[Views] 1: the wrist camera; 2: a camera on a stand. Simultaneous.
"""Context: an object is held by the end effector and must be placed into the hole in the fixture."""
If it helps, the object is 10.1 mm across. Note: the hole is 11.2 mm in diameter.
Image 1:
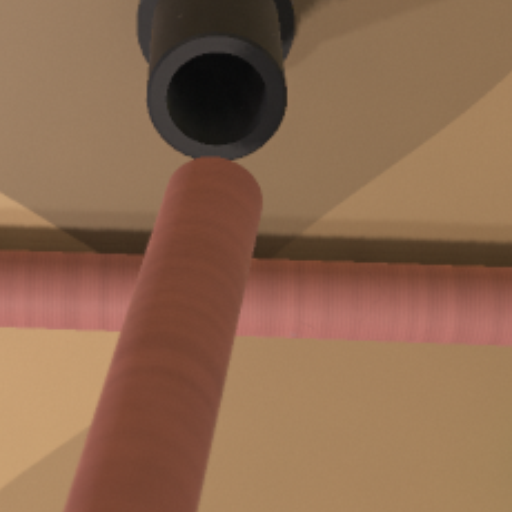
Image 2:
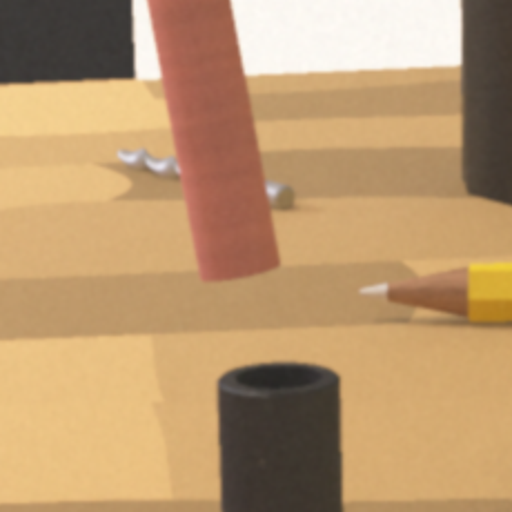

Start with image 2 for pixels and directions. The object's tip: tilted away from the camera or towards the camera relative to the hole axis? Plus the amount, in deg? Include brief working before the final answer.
If it were straight, the object would be seen about 77° from end-on
It's seen about 80° from end-on
Its tail end leans 80 - 77 = 3° away from the camera, so its tip points towards the camera
Final answer: towards, 3°
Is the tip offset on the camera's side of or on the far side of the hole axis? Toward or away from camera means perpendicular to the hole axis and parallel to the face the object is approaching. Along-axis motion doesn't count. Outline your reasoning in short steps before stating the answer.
Image 2: tip at (240, 271), hole at (278, 377)
Image 1: tip at (214, 199), hole at (216, 99)
Let g be the gap along the axis, d the offset away from image 2's camera, and s the offset to the right in image 2
s ≈ -4.3 mm
In image 2 it looks 13.2 mm out along the axis: 0.96 g + 0.26 d = 13.2
In image 1 it looks -0.4 mm across the axis (right is positive): -0.77 d + 0.64 s = -0.4
Solving: g = 14.6 mm, d = -3.1 mm
Final answer: camera's side
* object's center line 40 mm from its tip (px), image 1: (148, 444)
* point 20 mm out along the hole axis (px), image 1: (218, 175)
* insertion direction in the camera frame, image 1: [0.06, -0.39, 0.92]
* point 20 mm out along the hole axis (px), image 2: (274, 221)
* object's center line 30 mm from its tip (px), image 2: (194, 31)
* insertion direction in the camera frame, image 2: [0.05, 0.96, 0.27]
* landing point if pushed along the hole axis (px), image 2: (244, 384)
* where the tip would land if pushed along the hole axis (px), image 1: (213, 143)
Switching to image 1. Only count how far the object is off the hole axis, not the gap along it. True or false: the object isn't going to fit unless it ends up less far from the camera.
True
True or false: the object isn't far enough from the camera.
False
